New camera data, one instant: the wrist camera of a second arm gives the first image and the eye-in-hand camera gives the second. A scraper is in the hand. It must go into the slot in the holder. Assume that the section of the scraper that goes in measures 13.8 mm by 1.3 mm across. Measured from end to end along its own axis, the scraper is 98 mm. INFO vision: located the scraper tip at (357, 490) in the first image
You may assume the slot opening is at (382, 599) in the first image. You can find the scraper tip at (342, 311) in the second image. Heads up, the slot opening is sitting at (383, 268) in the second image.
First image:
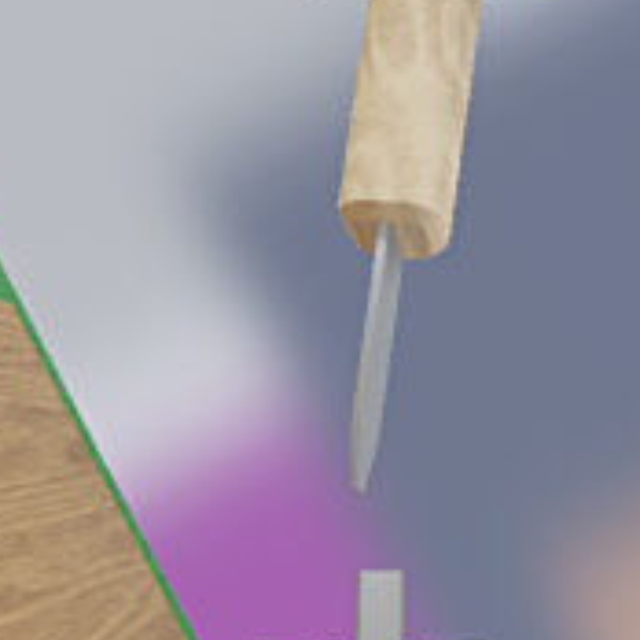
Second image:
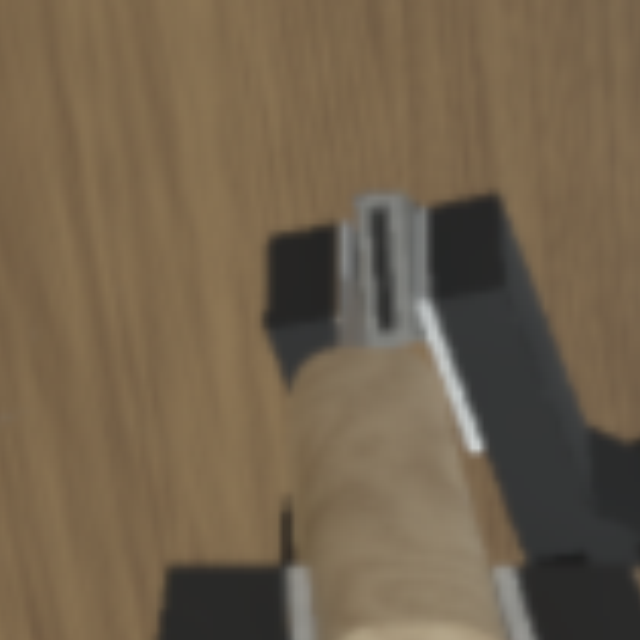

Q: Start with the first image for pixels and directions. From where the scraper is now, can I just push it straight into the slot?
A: No. Swing the scraper's rear end 6 deg left and 21 deg farther from the camera, pivoting on its tip. Turn it 6 deg counterclockwise, as seen from its rear end. Shift the scraper 4 mm right and 5 mm farther from the camera. Then guide it straight in.
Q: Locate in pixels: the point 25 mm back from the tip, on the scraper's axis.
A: (381, 316)
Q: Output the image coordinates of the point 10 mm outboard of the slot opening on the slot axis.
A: (384, 534)
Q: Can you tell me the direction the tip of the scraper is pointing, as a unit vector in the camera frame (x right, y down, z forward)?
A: [-0.15, 0.98, -0.12]
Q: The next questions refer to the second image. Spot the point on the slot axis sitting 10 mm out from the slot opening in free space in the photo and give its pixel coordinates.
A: (376, 266)
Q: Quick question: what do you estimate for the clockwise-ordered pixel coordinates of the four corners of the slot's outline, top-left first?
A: (367, 206), (389, 204), (399, 330), (377, 332)
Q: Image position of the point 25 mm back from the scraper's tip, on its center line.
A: (356, 392)
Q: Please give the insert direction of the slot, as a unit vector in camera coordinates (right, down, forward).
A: [0.16, -0.01, 0.99]
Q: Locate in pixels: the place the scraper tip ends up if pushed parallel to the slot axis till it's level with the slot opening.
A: (354, 312)
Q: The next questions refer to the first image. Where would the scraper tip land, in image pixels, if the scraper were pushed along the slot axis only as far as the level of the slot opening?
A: (353, 583)
